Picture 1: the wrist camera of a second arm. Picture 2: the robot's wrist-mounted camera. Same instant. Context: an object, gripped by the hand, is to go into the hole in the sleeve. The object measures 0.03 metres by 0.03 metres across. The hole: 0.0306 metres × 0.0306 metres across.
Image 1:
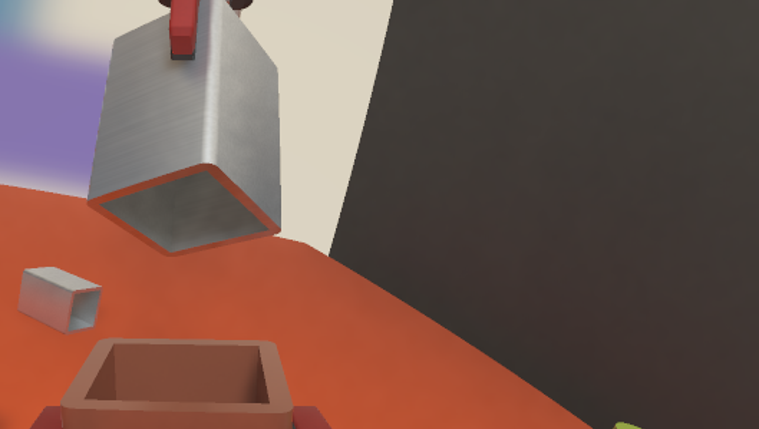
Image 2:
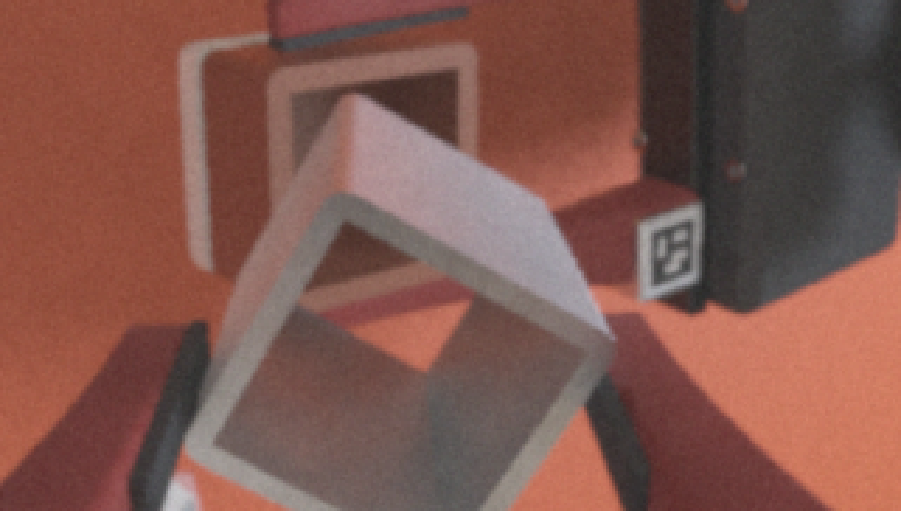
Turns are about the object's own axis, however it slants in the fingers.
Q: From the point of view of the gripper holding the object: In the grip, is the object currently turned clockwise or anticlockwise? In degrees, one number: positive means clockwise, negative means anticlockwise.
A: 31.5
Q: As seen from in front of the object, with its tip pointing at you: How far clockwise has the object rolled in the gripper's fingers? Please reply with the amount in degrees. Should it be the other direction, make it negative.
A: -31.5
